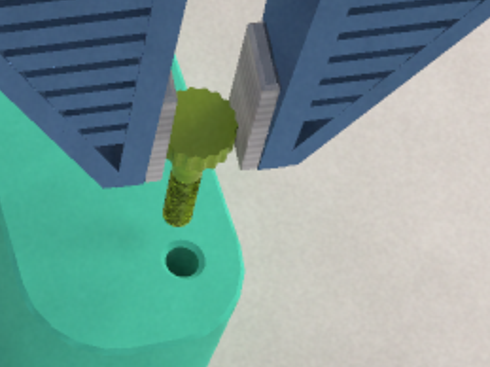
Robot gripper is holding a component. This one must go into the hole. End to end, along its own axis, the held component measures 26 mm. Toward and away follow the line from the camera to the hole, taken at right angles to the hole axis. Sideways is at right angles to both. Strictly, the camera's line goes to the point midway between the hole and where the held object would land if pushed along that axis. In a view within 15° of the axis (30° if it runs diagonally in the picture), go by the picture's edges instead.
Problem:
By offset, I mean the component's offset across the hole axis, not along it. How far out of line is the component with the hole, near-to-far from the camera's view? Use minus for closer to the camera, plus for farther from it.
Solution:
+2 mm
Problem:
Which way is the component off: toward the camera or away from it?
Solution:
Away from the camera, 2 mm.
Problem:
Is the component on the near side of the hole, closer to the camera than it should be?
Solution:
No
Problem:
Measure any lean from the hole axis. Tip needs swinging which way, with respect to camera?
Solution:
Toward the camera.
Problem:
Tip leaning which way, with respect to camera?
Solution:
Away from the camera.
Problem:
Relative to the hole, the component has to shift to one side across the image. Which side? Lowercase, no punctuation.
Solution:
right
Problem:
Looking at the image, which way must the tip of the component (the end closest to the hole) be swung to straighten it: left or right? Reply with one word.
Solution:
left
